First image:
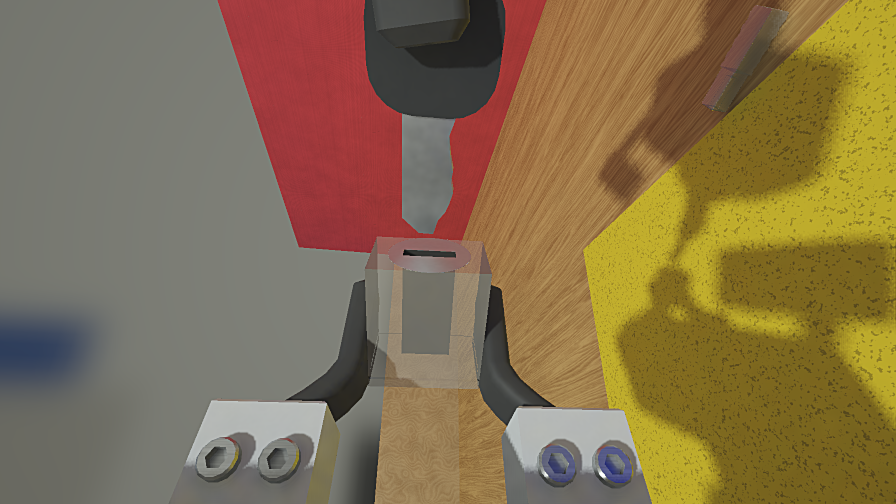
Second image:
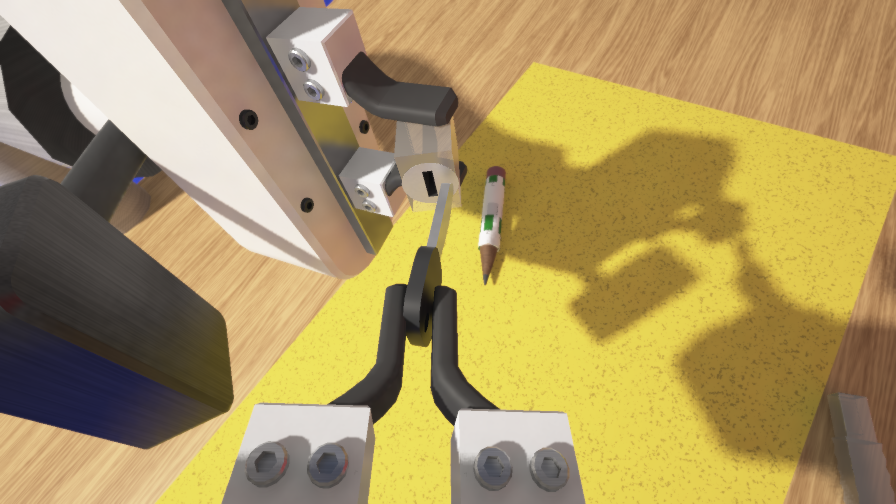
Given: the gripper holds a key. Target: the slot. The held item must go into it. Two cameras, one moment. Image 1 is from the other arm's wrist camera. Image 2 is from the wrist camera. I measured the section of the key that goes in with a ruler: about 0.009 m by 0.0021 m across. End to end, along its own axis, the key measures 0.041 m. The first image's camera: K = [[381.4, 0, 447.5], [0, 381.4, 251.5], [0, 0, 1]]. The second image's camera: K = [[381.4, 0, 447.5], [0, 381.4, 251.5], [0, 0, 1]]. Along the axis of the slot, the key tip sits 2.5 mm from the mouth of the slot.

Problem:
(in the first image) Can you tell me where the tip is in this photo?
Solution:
[426, 230]

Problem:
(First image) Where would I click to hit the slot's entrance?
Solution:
[429, 253]

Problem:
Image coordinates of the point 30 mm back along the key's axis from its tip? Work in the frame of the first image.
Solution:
[434, 55]

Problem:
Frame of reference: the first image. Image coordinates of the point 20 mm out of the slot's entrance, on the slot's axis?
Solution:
[434, 140]

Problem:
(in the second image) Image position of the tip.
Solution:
[449, 186]

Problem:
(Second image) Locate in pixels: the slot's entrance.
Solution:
[430, 184]

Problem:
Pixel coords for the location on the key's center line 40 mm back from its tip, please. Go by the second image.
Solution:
[416, 335]

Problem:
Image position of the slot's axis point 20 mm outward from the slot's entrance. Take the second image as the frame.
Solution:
[430, 246]

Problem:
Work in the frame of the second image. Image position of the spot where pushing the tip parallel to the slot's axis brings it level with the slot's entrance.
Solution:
[449, 179]

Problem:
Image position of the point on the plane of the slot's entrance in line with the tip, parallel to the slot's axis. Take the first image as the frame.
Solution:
[425, 242]

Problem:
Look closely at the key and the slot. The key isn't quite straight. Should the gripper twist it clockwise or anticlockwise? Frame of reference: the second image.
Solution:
anticlockwise

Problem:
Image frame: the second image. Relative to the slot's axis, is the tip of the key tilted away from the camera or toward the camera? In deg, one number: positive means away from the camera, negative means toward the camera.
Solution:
-2

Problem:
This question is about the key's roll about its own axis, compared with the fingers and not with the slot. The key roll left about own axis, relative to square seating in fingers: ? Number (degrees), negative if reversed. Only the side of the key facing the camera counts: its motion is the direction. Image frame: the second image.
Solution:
10

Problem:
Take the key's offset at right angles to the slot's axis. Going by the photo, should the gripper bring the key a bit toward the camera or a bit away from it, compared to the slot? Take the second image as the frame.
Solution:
A bit away from the camera, 1.5 mm.

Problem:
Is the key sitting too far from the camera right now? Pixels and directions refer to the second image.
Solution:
No
